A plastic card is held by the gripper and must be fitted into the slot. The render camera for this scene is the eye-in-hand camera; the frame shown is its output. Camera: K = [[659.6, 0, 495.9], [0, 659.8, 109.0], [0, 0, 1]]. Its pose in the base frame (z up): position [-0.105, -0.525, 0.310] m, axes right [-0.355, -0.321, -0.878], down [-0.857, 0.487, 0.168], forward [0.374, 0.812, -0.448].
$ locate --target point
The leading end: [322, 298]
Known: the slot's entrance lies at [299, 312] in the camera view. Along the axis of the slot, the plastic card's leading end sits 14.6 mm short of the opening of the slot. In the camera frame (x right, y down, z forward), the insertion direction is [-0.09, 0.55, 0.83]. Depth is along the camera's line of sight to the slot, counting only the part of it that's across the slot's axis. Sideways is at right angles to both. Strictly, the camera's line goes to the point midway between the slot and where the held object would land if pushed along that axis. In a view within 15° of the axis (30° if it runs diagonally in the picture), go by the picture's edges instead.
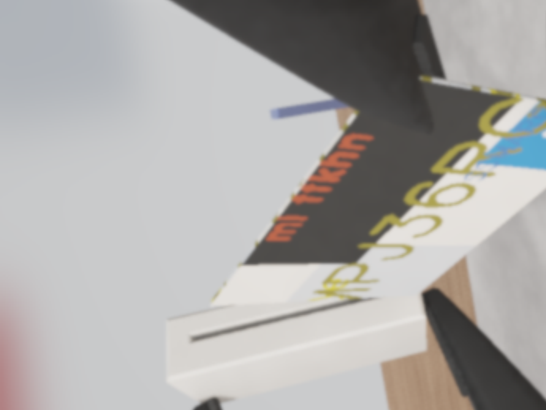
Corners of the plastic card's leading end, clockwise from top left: [215, 302], [410, 292], [411, 296], [216, 306]
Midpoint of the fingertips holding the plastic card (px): [505, 134]
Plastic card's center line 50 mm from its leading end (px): [422, 199]
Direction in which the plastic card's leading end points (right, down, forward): [-0.56, 0.57, 0.59]
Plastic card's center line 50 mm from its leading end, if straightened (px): [287, 215]
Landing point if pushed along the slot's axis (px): [330, 315]

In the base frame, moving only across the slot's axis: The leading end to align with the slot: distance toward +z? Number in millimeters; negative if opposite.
7.1

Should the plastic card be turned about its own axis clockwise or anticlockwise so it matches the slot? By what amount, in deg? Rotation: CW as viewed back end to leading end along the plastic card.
0°

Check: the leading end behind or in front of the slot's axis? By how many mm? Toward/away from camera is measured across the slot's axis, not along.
In front, 5.0 mm

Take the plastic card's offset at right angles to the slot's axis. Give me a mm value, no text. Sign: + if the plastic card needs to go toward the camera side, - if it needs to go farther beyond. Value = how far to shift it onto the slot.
-5.0

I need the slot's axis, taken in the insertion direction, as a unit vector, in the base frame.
[-0.13, 0.97, -0.21]

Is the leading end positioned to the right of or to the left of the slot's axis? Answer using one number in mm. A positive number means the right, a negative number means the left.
6.5

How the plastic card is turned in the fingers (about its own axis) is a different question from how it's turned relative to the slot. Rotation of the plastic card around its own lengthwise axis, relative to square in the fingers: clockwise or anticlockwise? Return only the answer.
Anticlockwise

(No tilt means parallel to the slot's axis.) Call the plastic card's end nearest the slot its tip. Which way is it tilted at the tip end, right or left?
left

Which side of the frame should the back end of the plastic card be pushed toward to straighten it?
Left

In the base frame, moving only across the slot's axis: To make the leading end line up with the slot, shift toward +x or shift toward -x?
+x

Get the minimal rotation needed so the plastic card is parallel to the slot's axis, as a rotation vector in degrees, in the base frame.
[-31, -3, 3]
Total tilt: 31°
